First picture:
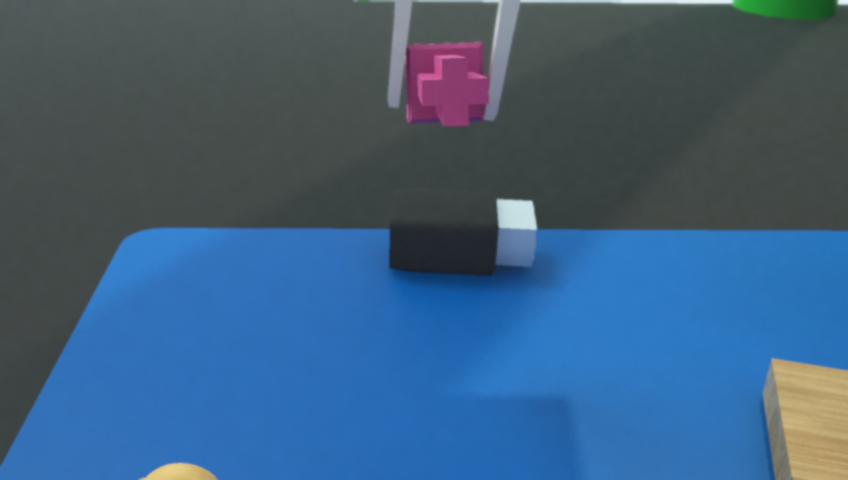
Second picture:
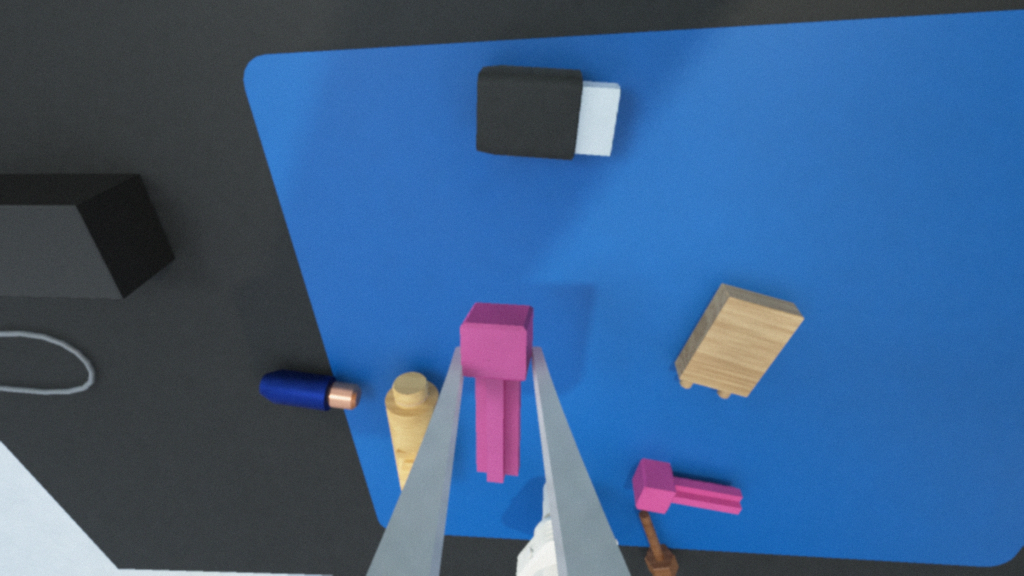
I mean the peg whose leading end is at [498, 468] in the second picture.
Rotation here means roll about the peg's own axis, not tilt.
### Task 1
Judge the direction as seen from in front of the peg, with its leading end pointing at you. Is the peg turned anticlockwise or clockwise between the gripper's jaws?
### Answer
Anticlockwise
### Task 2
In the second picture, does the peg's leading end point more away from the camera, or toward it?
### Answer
Away
